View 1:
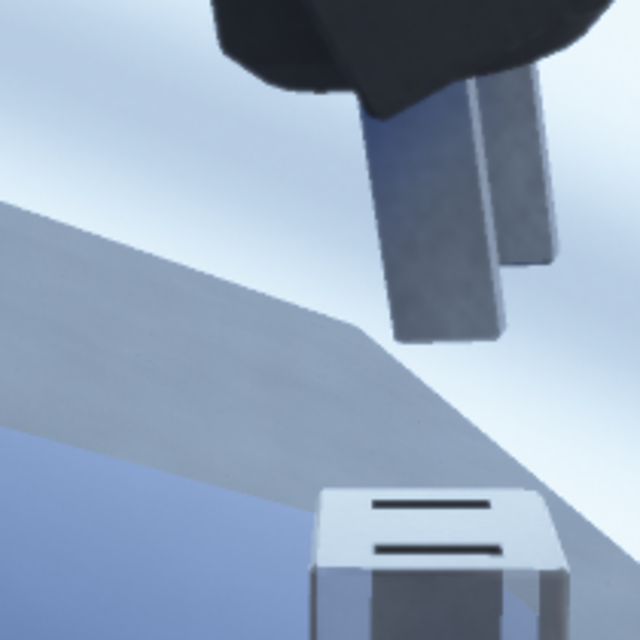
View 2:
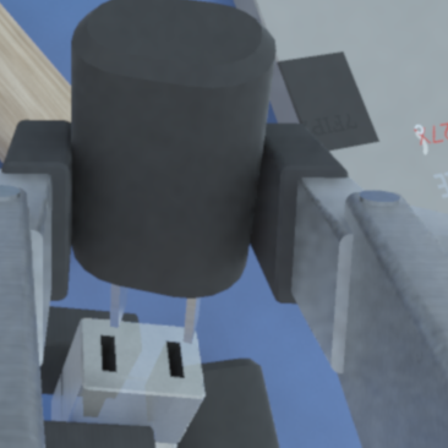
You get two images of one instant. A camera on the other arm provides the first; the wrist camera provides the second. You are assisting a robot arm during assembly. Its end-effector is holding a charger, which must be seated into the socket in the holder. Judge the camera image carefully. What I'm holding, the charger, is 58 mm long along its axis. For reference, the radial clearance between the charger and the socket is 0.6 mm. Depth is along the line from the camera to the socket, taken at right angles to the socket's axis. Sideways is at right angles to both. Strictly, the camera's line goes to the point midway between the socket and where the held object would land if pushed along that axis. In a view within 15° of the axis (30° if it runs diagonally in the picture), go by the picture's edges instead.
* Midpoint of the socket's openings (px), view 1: (434, 525)
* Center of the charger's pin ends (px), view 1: (480, 301)
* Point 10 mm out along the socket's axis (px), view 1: (437, 364)
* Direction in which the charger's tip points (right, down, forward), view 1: [0.17, 0.88, 0.44]
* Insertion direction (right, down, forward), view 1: [0.00, 0.96, 0.26]
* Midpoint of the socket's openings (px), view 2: (142, 356)
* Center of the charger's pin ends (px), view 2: (154, 323)
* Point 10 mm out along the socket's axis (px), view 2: (156, 325)
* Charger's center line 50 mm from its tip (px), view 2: (171, 75)
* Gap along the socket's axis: 14.0 mm
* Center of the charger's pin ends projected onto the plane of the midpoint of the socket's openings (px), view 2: (134, 367)
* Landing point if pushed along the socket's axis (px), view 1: (475, 531)

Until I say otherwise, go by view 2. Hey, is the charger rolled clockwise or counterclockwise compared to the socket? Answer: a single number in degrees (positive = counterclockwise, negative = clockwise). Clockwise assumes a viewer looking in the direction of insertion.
-19

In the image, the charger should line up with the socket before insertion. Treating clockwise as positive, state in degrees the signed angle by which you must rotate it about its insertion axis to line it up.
-19°

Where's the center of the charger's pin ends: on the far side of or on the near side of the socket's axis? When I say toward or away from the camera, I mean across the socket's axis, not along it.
Near side

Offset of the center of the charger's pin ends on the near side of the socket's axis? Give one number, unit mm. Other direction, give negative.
2.9

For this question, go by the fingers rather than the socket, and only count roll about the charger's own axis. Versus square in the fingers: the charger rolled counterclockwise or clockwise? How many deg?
Clockwise, 15°

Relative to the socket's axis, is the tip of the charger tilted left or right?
Right

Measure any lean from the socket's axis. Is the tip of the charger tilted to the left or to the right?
The tip is tilted to the right.

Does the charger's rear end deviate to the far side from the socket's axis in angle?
Yes
